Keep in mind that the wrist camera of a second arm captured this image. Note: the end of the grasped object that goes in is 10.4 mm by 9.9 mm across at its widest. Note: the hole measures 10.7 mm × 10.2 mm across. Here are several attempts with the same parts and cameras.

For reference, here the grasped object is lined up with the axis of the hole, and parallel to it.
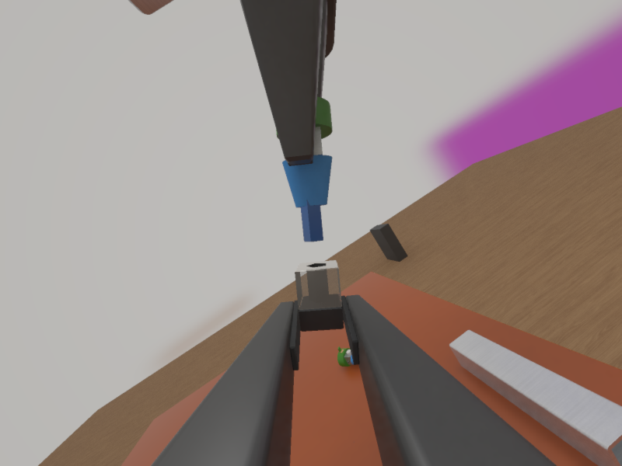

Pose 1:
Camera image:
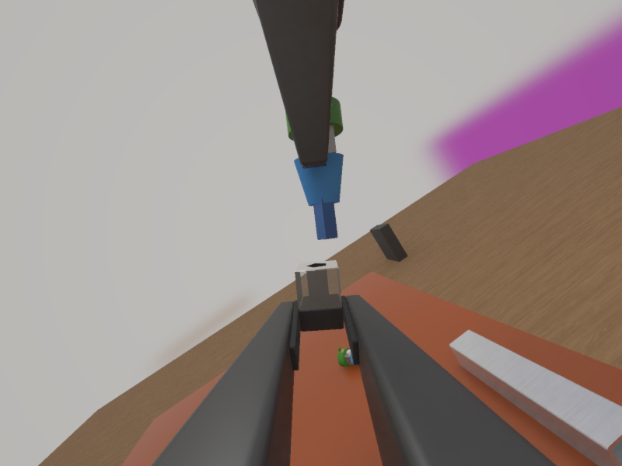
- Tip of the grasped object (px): [328, 238]
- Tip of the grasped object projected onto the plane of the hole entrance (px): [330, 264]

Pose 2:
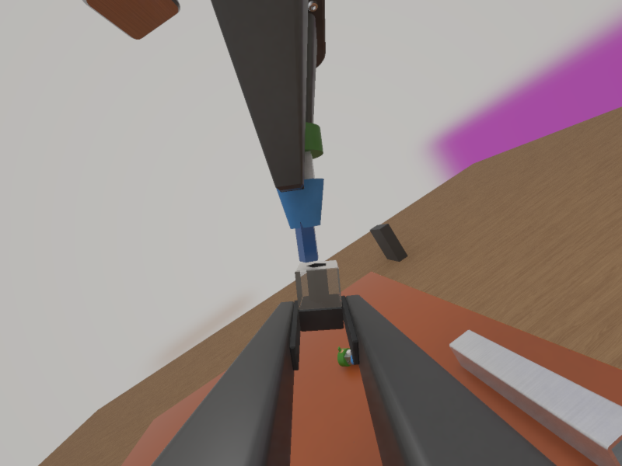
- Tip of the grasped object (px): [309, 260]
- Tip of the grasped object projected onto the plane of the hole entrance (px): [310, 264]

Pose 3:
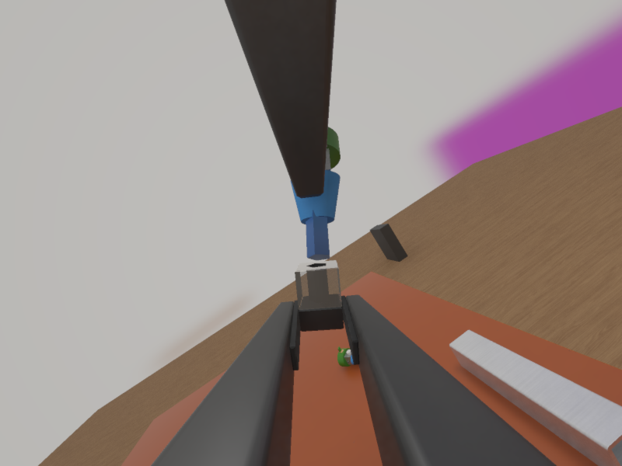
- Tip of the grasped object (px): [319, 257]
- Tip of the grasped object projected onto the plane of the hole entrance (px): [320, 272]

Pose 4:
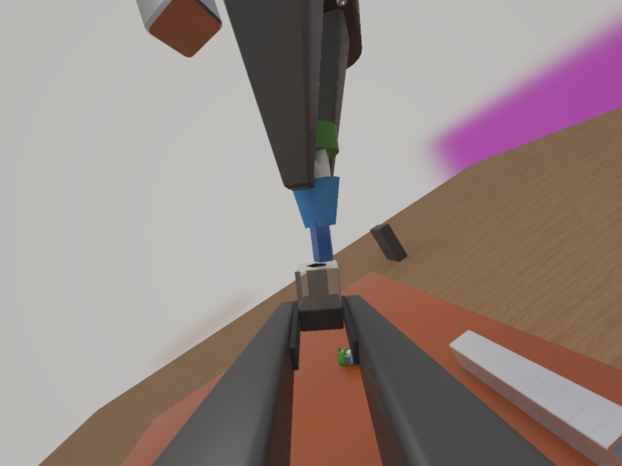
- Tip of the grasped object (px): [324, 260]
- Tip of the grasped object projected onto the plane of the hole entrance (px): [324, 264]

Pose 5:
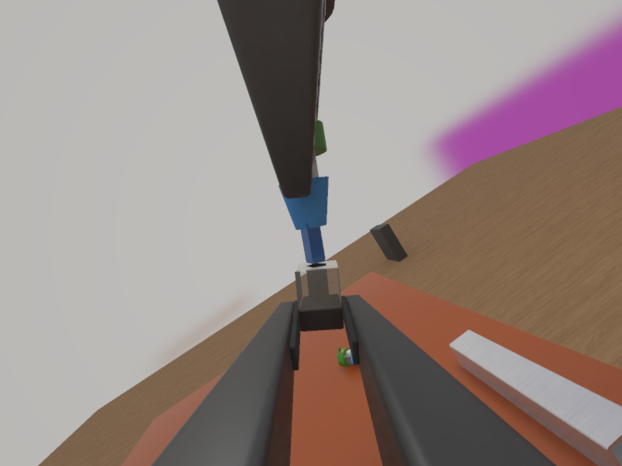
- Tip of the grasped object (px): [316, 261]
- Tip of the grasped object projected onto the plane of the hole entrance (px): [317, 265]

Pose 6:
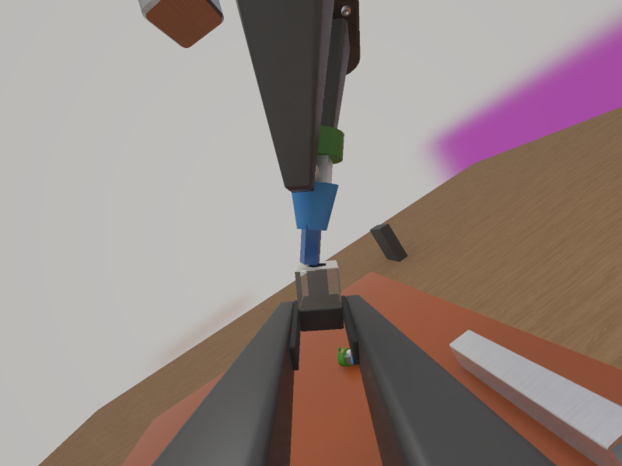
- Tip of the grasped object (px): [309, 263]
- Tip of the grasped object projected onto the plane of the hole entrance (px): [310, 265]

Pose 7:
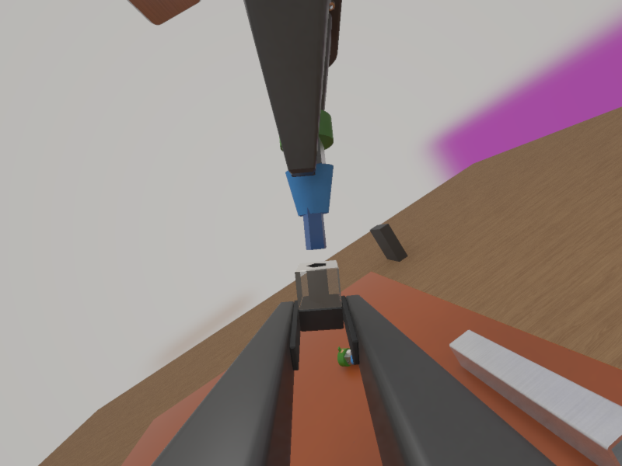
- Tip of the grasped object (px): [316, 249]
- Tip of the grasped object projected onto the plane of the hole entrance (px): [318, 265]
